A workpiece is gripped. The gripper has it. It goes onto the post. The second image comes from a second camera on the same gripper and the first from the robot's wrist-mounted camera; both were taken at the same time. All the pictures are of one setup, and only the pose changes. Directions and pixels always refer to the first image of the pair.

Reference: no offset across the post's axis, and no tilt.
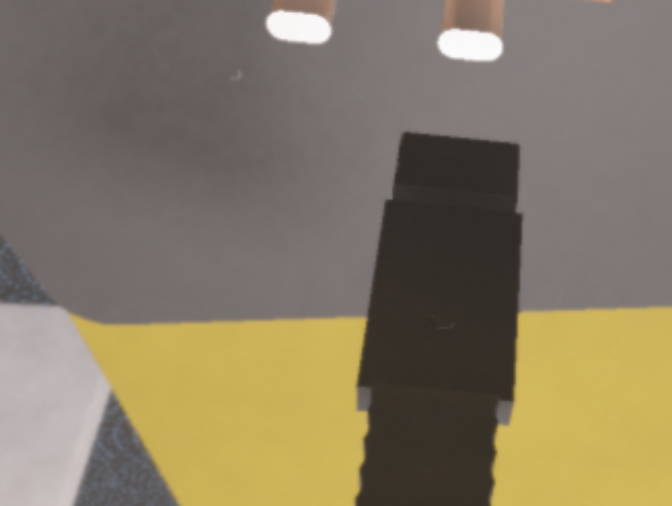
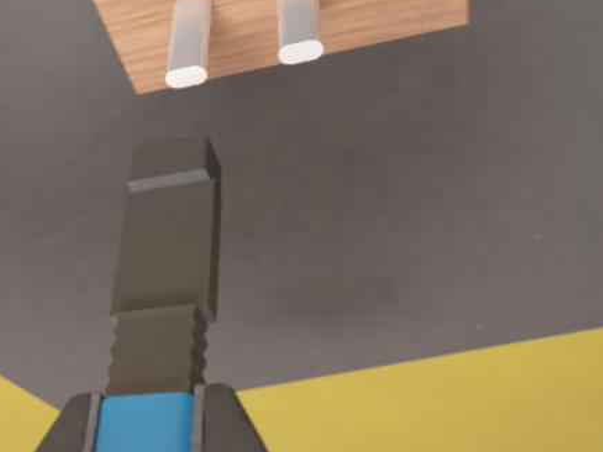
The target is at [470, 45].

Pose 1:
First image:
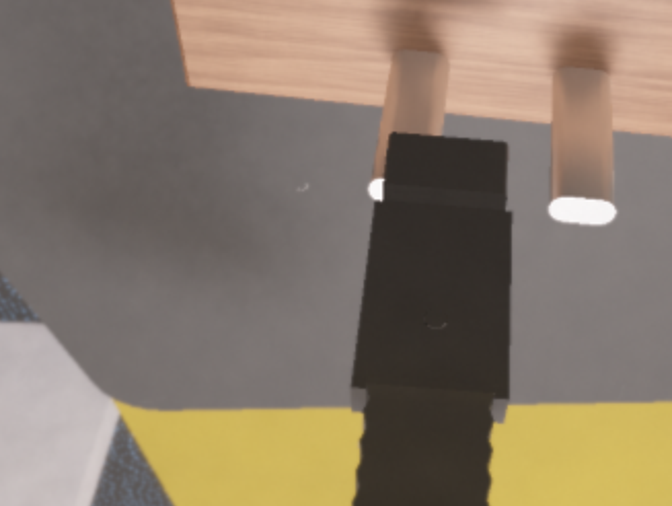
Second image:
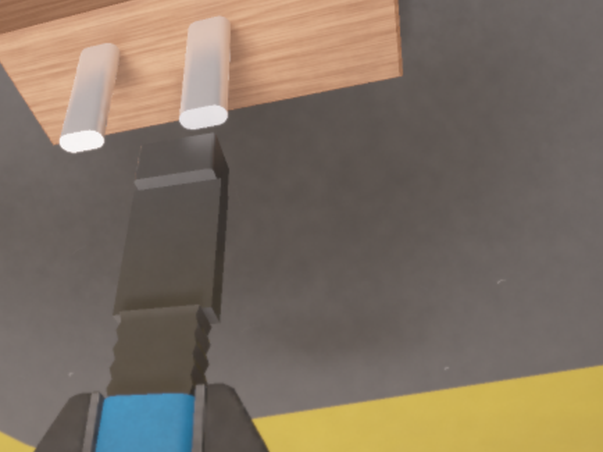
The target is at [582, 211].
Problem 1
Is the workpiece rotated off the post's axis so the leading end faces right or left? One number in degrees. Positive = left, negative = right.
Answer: 1.5

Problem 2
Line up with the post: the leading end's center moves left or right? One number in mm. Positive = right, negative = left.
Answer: 22.2

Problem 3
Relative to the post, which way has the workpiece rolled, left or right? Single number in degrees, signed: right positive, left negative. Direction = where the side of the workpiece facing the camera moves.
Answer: 0.0
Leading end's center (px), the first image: [446, 166]

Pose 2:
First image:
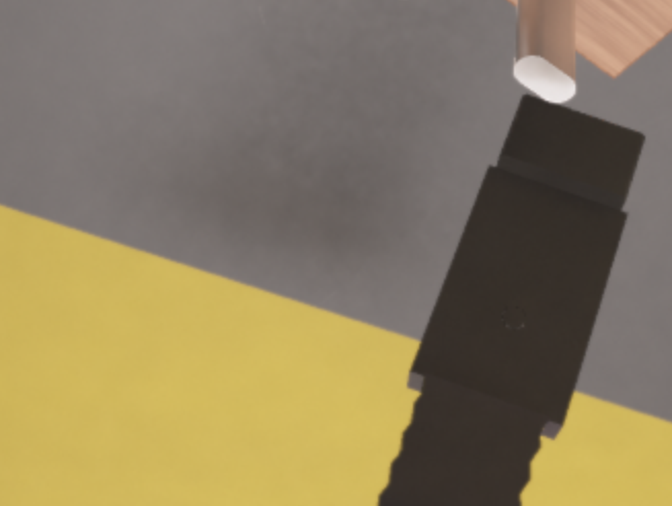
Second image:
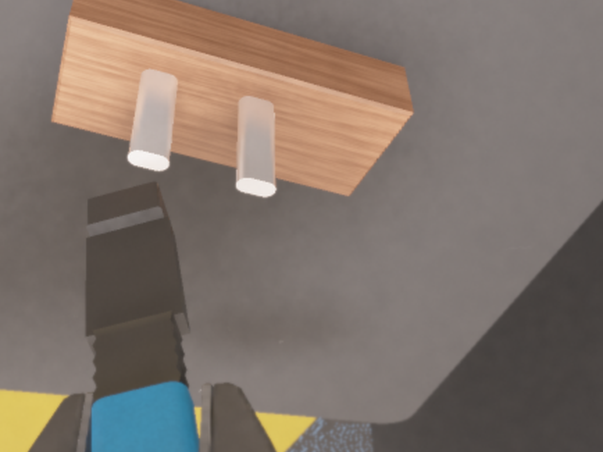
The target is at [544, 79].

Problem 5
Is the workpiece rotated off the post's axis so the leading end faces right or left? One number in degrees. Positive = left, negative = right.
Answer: -15.2

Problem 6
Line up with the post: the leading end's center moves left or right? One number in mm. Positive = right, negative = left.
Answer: -4.7

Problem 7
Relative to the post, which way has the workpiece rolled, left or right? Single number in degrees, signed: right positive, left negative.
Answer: -29.5
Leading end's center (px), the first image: [575, 138]
